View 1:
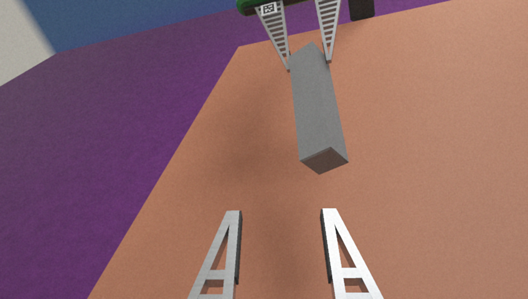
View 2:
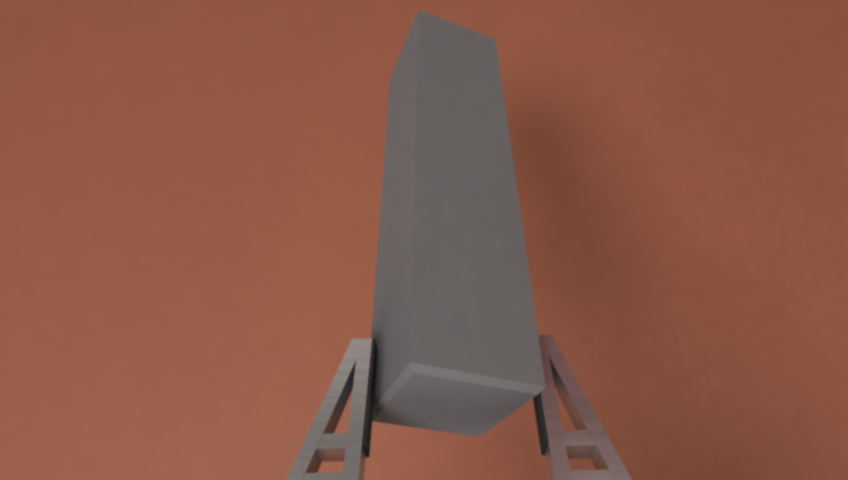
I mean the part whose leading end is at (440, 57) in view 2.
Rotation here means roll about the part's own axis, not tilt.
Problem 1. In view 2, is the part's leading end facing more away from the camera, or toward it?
Away

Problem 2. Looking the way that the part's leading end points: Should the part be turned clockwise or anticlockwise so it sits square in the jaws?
Anticlockwise

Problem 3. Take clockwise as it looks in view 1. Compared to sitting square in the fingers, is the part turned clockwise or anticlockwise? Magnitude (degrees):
Anticlockwise, 24.4°

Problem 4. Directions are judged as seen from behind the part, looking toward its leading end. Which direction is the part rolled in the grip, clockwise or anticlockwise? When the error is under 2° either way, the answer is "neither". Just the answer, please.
Clockwise
